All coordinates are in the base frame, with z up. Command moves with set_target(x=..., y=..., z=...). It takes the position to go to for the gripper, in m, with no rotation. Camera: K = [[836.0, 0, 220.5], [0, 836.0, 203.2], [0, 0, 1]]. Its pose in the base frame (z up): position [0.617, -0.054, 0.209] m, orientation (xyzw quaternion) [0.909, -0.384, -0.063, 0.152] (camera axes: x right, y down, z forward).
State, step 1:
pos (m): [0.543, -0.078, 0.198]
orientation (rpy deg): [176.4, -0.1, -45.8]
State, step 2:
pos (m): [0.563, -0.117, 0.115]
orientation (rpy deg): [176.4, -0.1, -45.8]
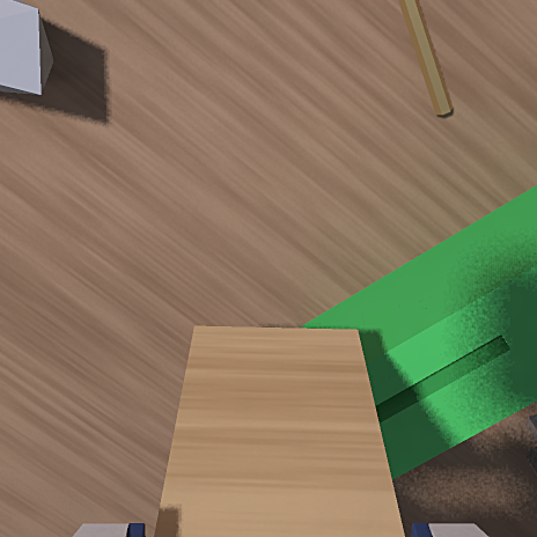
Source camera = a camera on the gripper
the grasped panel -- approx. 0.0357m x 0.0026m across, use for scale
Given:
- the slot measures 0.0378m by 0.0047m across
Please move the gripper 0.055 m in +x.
set_target(x=0.618, y=-0.117, z=0.115)

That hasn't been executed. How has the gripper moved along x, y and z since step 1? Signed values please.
[0.020, -0.039, -0.083]

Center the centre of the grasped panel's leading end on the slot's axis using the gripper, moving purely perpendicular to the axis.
set_target(x=0.577, y=-0.158, z=0.115)

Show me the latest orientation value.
[176.4, -0.1, -45.8]
